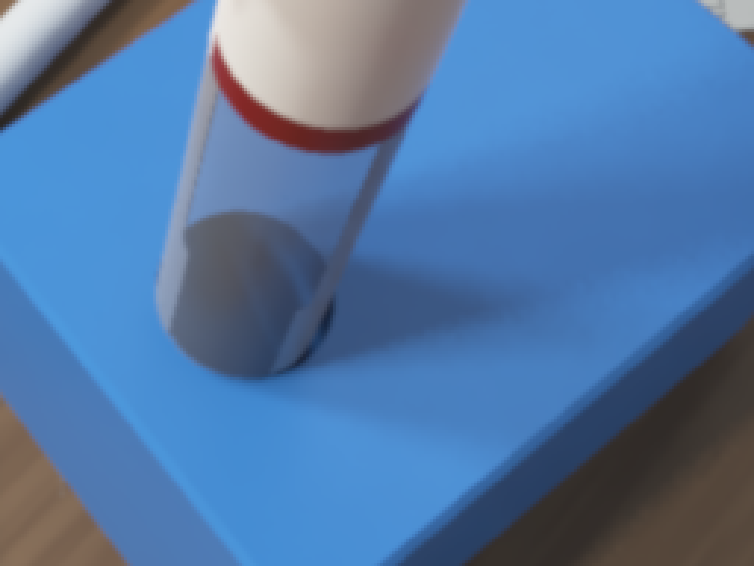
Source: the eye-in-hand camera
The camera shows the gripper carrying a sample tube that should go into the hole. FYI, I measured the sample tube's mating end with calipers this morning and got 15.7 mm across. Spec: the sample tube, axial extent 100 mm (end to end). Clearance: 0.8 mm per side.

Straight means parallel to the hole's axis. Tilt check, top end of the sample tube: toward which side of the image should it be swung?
Left

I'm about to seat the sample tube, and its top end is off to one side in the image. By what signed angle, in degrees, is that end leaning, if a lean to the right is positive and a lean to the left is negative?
3°

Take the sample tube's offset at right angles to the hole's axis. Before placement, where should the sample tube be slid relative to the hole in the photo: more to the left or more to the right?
It should be slid more to the right.

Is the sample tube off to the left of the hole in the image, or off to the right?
It's off to the left.

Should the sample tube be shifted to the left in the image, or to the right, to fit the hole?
It should be shifted to the right.

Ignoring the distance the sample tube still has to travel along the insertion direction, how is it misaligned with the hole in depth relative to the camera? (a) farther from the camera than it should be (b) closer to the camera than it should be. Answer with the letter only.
b

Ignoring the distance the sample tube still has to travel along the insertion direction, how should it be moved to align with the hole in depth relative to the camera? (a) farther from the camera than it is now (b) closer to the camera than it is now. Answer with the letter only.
a
